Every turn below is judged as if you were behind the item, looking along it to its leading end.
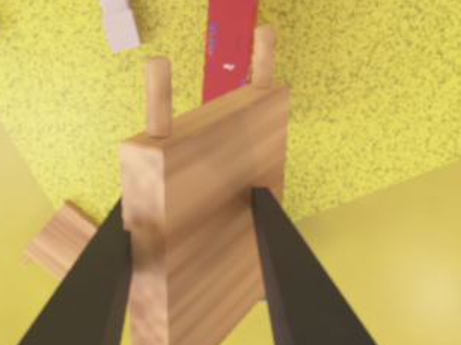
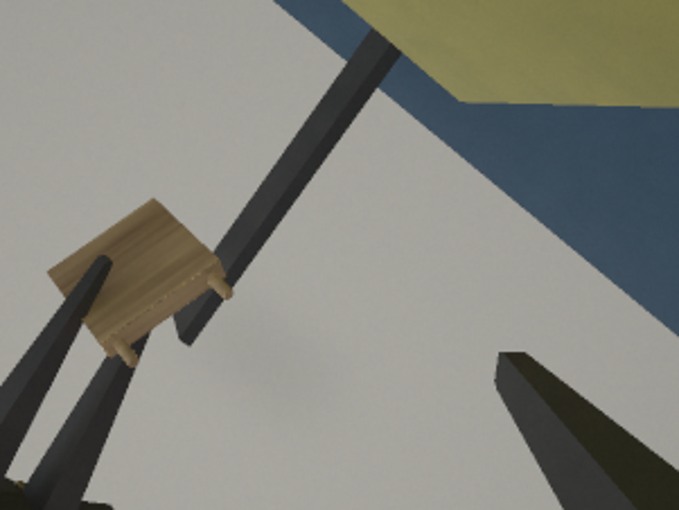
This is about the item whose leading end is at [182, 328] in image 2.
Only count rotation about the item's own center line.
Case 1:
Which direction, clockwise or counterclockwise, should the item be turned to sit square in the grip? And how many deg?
Clockwise, 32 deg
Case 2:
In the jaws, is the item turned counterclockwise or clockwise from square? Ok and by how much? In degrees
Counterclockwise, 32 deg
